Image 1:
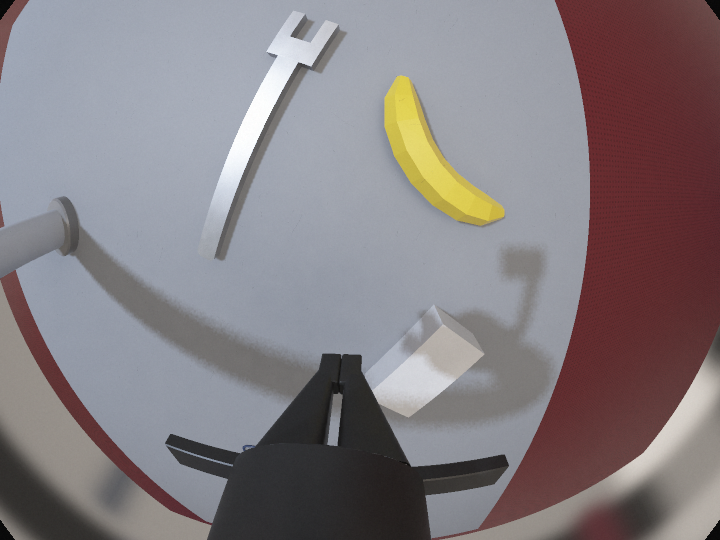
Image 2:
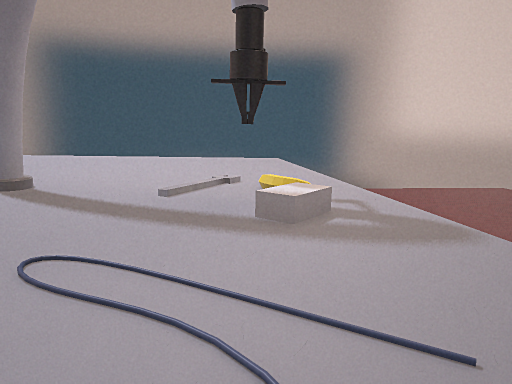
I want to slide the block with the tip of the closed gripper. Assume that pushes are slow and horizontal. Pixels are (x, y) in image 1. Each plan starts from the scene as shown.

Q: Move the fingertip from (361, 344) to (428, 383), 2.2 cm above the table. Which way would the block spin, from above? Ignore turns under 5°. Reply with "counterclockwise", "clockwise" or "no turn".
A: counterclockwise

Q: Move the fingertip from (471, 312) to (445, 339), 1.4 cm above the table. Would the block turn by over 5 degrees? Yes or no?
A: No
